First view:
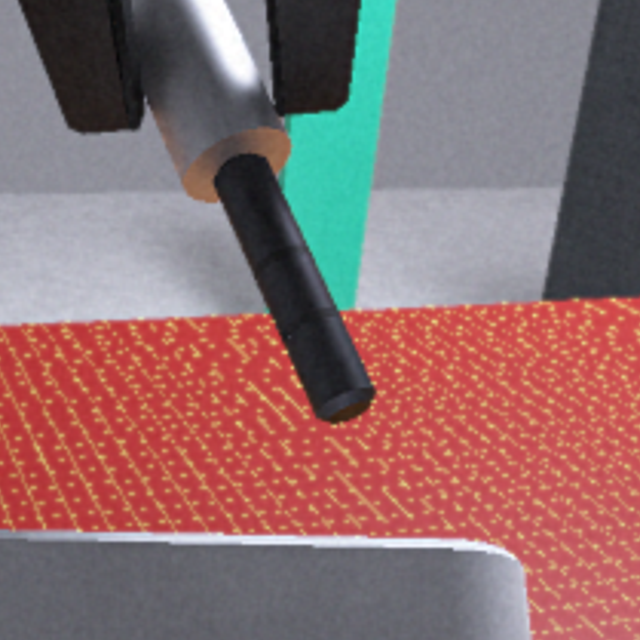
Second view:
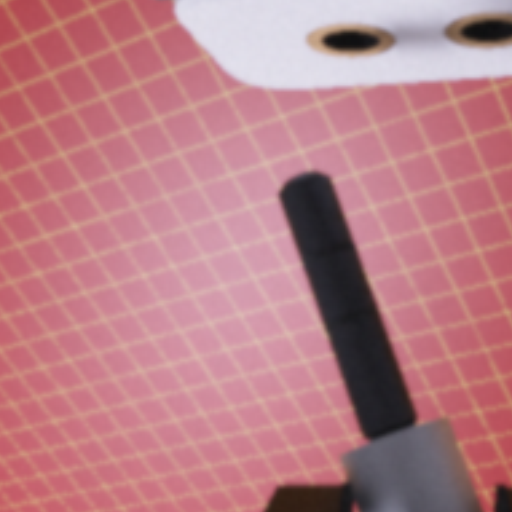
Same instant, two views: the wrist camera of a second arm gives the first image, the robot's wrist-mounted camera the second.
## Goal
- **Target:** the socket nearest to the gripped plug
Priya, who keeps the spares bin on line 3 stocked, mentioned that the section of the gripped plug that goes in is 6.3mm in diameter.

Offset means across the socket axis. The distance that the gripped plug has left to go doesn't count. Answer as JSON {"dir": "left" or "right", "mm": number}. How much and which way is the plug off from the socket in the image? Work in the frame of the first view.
{"dir": "right", "mm": 5.3}
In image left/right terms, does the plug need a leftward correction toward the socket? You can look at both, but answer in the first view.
Yes
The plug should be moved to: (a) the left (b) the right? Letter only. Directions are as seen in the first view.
a
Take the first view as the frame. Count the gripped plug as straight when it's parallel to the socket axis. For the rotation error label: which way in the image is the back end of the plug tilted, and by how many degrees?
Left, 20°
